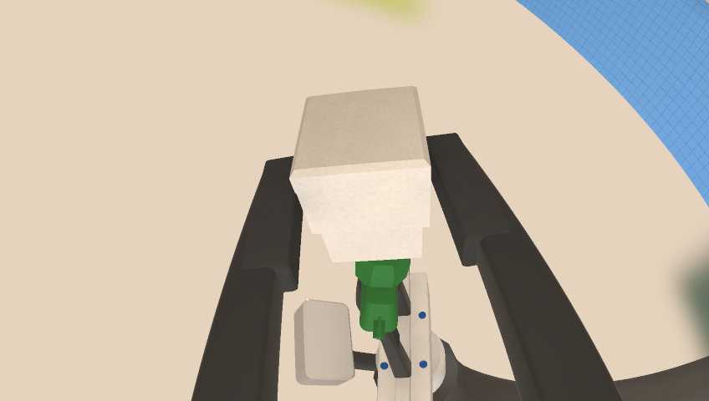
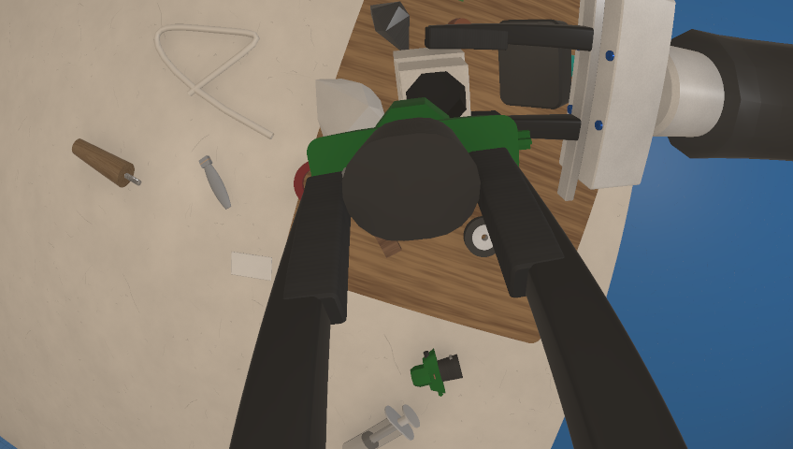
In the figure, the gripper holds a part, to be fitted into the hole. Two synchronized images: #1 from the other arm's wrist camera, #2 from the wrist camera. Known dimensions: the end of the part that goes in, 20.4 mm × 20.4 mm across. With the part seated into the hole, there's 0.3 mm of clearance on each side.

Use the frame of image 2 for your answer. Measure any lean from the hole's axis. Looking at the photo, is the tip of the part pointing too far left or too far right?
It's pointing too far right.
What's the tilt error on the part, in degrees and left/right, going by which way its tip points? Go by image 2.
2° right
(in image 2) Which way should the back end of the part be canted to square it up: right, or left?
It should be canted right.
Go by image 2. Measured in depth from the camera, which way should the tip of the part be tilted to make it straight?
Toward the camera
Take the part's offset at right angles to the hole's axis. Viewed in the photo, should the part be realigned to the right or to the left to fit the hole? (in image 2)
Right
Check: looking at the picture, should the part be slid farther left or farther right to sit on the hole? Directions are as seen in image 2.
Farther right
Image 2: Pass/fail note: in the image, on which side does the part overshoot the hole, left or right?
Left
